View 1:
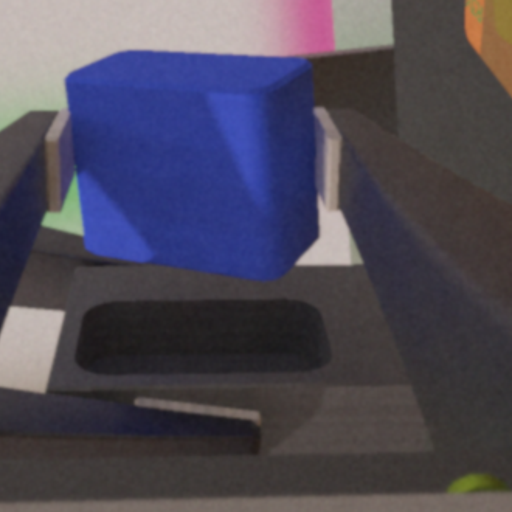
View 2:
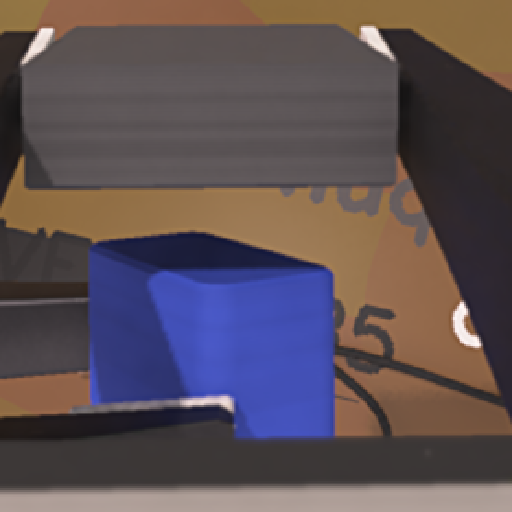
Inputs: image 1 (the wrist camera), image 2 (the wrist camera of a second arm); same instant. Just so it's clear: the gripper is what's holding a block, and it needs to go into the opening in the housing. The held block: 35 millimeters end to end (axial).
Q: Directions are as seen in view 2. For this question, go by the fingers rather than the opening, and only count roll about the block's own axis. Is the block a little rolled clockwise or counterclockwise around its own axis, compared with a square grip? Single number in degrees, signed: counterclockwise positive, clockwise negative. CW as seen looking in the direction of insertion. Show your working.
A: Across its leading end, its midline runs from (142, 262) to (261, 247)
Square in the fingers, that would run from (135, 255) to (272, 253)
So it's rolled about 30° clockwise
=> -30
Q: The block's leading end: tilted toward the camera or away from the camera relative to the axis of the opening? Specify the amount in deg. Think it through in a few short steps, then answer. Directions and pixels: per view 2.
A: Leading end at (203, 254)
20 mm back along its center line: (205, 384)
If it were straight, that would be at (204, 381)
The difference has a component of 4.2 px toward the camera
At about 2.48 px/mm, that's 4.2 / 2.48 = 1.7 mm
Its back end leans asin(1.7 / 20) = 5° that way, so its leading end points away from the camera
=> away, 5°
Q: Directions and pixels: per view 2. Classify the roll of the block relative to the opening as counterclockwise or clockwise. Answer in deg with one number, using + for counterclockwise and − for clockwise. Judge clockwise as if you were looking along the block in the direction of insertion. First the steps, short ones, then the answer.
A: Across its leading end, its midline runs from (142, 262) to (261, 247)
Matched to the opening, that would run from (135, 255) to (272, 253)
So it's rolled about 30° clockwise
=> -30
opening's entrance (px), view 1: (203, 334)
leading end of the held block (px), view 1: (202, 244)
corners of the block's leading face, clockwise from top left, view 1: (82, 252), (141, 211), (321, 235), (275, 283)
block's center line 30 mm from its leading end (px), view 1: (188, 91)
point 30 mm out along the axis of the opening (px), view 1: (204, 185)
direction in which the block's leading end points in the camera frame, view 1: [0.07, 0.95, 0.30]
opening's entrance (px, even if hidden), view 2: (168, 150)
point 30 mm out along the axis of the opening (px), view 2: (169, 342)
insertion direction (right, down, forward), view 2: [0.00, -0.99, -0.11]
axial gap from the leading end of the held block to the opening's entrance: 16.2 mm
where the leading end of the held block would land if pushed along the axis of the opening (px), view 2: (203, 150)
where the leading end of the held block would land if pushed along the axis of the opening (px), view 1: (201, 320)
